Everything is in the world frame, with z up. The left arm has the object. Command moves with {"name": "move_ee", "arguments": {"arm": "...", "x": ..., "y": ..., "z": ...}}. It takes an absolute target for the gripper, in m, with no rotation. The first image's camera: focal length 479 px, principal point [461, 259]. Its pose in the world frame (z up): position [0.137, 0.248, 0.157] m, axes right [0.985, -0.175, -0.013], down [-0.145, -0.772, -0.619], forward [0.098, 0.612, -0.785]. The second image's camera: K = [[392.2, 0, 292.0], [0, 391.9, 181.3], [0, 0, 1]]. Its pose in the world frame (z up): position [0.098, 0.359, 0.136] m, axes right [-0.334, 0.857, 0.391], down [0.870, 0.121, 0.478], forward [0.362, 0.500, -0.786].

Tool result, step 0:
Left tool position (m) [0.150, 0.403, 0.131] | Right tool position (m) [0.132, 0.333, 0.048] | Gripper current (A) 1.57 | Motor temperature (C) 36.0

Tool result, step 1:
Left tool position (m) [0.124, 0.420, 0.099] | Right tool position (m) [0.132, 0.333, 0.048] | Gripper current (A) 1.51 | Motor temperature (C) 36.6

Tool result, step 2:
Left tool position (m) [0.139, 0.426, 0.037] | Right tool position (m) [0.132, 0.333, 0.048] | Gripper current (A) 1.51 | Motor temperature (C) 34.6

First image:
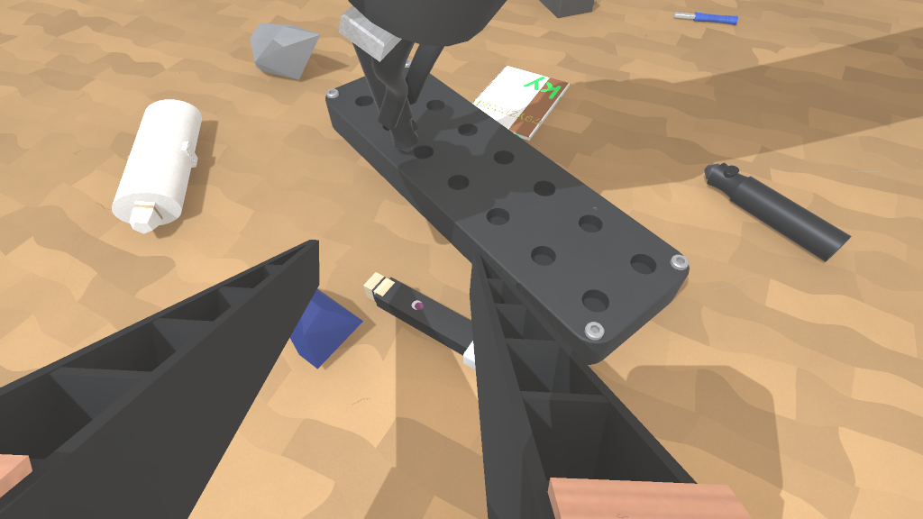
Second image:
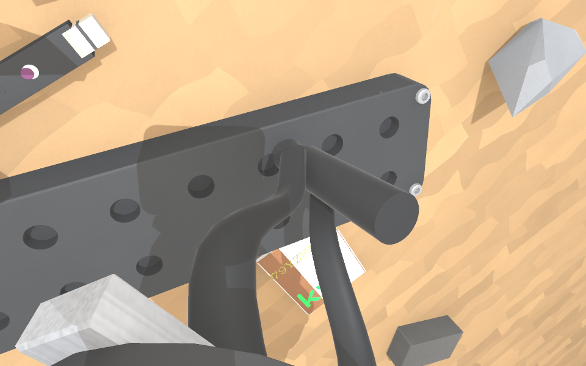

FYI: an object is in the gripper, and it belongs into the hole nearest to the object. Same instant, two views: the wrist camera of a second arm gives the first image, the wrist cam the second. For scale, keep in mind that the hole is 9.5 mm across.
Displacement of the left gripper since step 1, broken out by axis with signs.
[0.015, 0.006, -0.062]

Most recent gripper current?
1.51 A

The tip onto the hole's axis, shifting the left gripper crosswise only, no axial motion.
{"name": "move_ee", "arguments": {"arm": "left", "x": 0.145, "y": 0.423, "z": 0.037}}

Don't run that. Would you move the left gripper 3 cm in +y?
{"name": "move_ee", "arguments": {"arm": "left", "x": 0.139, "y": 0.456, "z": 0.037}}
